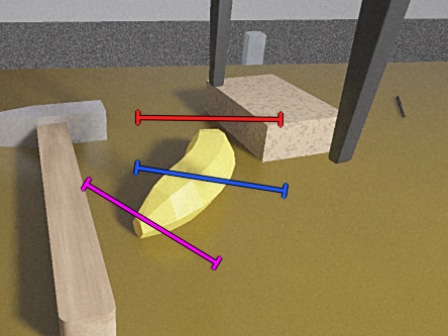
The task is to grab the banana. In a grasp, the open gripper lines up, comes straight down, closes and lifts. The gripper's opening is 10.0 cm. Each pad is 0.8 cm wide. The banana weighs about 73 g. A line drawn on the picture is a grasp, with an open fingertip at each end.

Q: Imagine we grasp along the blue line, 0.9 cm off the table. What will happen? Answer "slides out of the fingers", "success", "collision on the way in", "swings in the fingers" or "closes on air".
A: success
